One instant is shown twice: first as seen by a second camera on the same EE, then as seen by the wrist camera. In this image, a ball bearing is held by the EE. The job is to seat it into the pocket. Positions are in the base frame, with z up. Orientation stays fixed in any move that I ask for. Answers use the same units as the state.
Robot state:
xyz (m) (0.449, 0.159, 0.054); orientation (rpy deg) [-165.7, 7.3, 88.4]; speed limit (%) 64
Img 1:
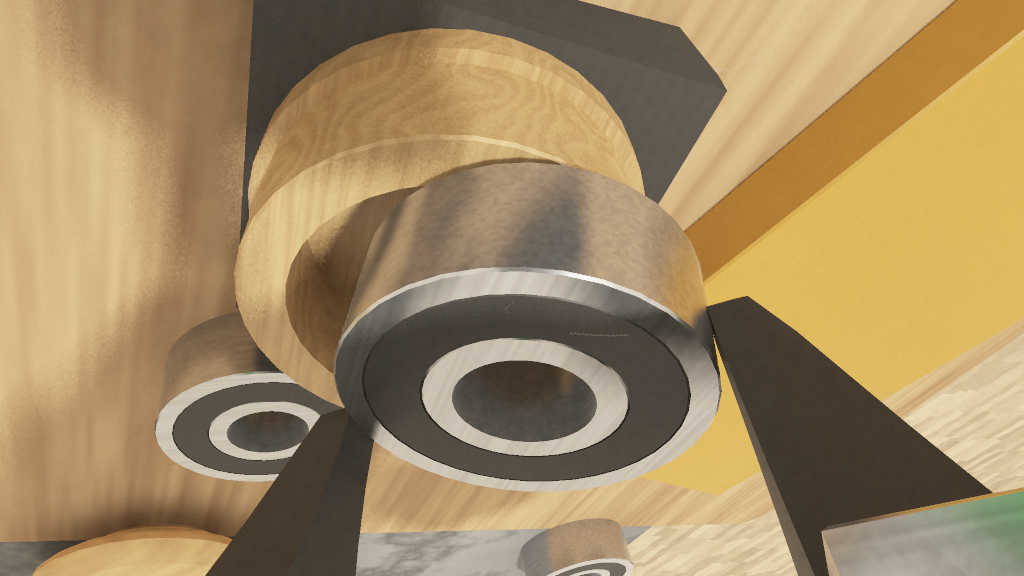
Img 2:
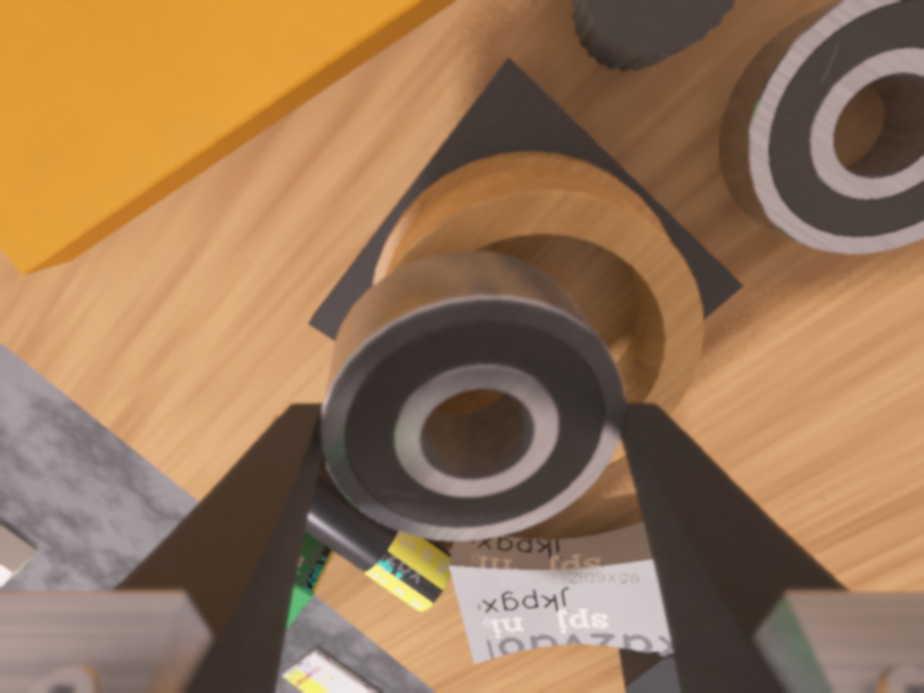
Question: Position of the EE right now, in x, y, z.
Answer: (0.449, 0.159, 0.054)
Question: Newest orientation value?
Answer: [-165.7, 7.3, 88.4]
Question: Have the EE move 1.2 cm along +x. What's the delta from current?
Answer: (0.012, 0.000, 0.000)
